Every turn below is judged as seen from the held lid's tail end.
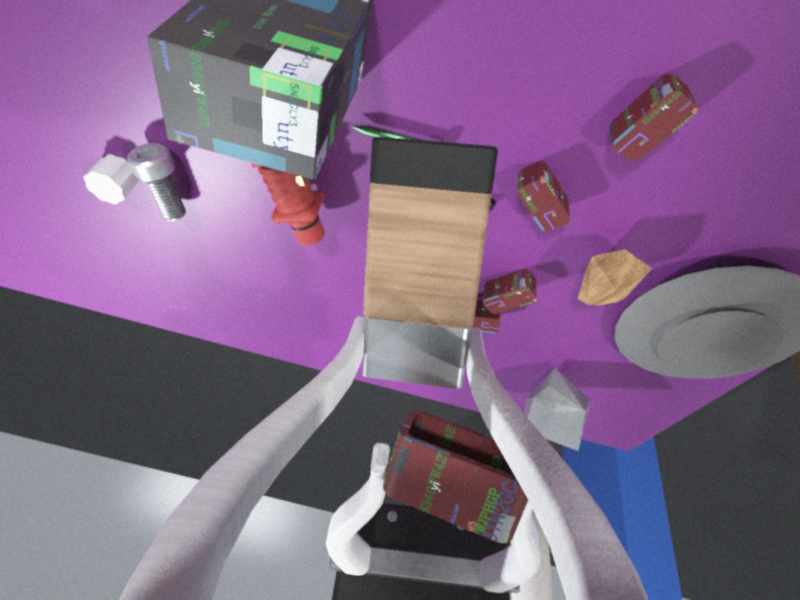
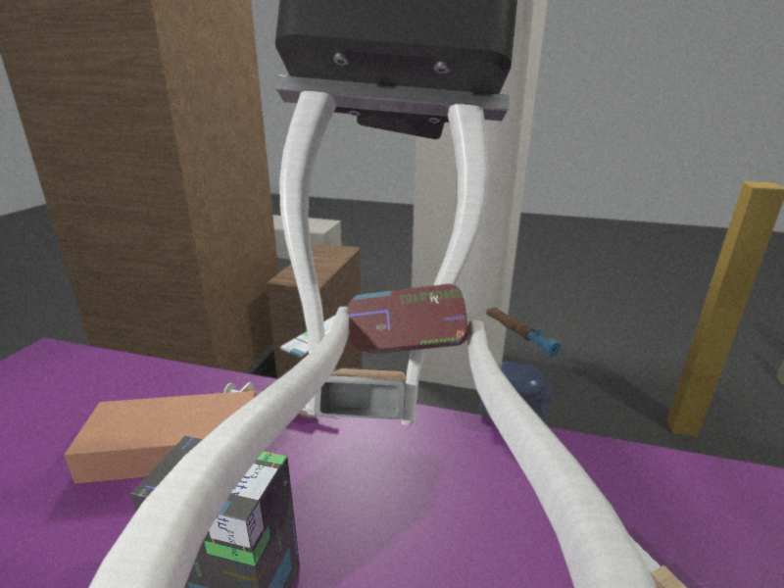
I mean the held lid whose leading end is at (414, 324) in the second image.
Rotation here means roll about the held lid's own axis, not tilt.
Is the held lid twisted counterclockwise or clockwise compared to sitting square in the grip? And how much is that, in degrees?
Counterclockwise, 11°
